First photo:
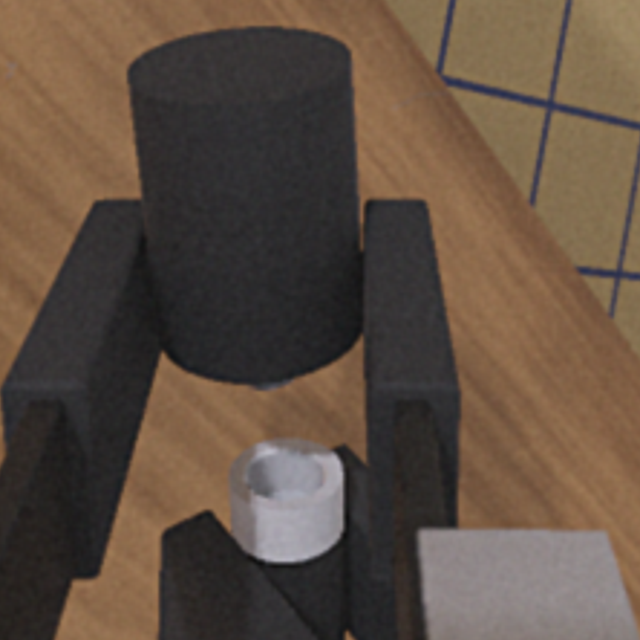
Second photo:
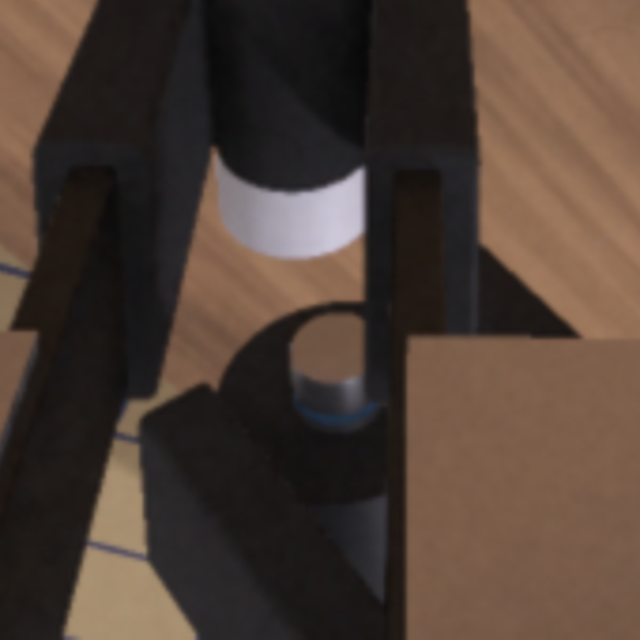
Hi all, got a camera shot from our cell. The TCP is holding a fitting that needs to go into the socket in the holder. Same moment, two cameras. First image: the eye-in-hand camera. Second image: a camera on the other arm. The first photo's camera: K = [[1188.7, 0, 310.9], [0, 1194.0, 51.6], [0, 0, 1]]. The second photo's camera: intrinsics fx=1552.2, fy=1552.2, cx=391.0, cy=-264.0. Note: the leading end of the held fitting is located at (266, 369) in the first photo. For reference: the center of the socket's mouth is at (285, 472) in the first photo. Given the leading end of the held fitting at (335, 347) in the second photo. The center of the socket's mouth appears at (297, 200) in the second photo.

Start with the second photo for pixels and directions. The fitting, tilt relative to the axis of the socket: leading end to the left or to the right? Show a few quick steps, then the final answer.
Leading end at (335, 347)
30 mm back along its center line: (354, 558)
If it were straight, that would be at (339, 554)
The difference has a component of 14.8 px to the right
At about 9.55 px/mm, that's 14.8 / 9.55 = 1.5 mm
Its back end leans asin(1.5 / 30) = 3° that way, so its leading end points to the left
Final answer: left

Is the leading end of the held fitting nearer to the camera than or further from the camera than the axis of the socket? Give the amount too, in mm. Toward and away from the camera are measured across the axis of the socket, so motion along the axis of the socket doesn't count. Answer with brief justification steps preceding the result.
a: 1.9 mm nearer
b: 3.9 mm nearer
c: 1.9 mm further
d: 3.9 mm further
The second photo: leading end at (335, 347), socket at (297, 200)
The first photo: leading end at (266, 369), socket at (285, 472)
Let g be the gap along the axis, d the offset away from the second photo's camera, and s the offset to the right in the second photo
s ≈ 3.1 mm
In the second photo it looks 13.8 mm out along the axis: 0.74 g - 0.68 d + 0.01 s = 13.8
In the first photo it looks 11.8 mm out along the axis: 0.81 g + 0.52 d - 0.29 s = 11.8
Solving: g = 16.9 mm, d = -1.9 mm
Final answer: a
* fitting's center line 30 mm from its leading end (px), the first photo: (246, 139)
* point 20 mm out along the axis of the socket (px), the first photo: (280, 332)
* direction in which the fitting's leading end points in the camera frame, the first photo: [0.06, 0.94, 0.33]
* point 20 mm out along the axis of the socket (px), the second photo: (303, 356)
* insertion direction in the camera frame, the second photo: [0.00, -0.90, -0.44]
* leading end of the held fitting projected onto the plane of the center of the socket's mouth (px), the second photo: (332, 212)
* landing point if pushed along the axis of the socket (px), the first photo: (271, 489)

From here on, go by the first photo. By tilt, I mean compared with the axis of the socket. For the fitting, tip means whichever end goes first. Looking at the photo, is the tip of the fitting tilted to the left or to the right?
To the right.

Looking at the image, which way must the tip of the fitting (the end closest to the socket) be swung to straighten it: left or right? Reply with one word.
left
